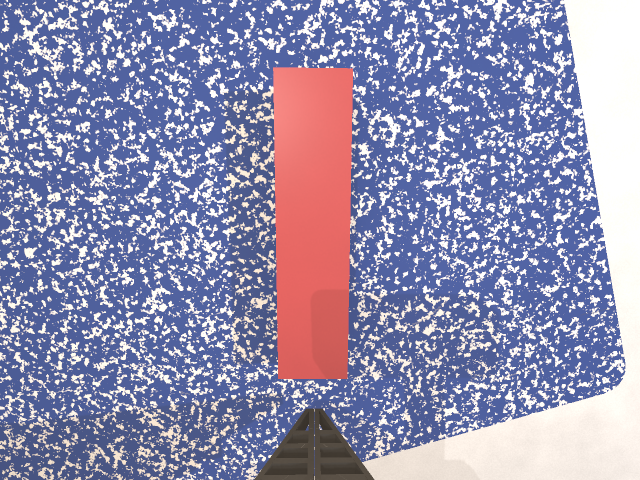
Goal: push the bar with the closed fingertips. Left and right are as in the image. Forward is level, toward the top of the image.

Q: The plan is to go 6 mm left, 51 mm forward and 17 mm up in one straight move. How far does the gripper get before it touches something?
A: All the way
